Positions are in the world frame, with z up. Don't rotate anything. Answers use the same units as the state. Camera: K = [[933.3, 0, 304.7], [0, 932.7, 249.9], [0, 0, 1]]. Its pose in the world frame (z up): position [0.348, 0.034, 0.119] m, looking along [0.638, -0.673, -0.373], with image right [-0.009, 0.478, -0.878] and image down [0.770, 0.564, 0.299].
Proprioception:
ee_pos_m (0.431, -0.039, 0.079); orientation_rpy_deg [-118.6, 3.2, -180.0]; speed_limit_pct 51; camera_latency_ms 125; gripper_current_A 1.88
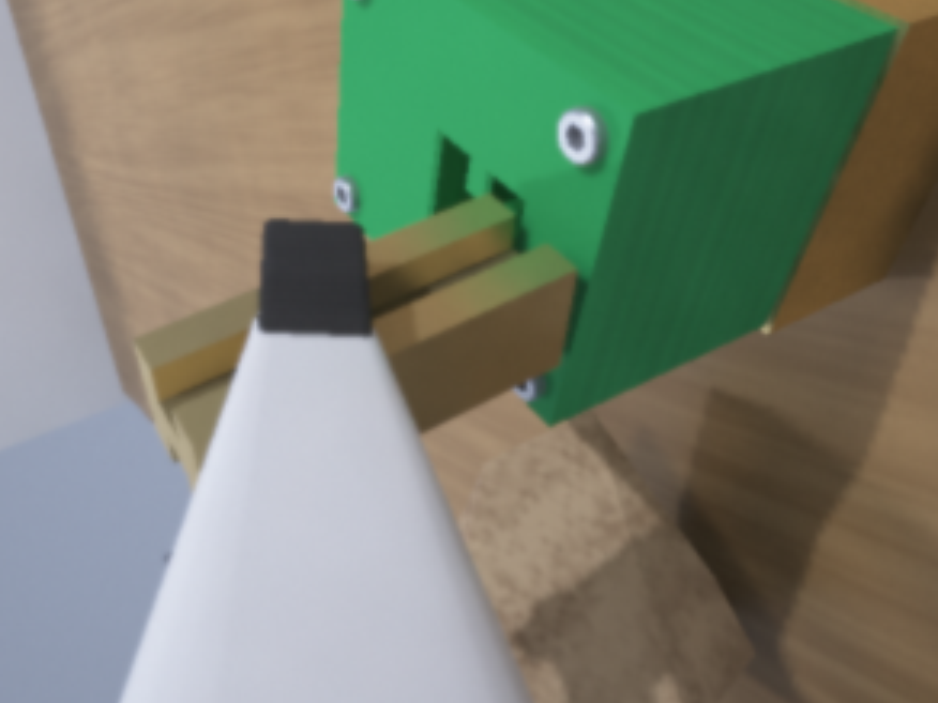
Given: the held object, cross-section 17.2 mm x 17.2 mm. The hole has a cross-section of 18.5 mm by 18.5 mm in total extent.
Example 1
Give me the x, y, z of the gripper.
(0.431, -0.039, 0.079)
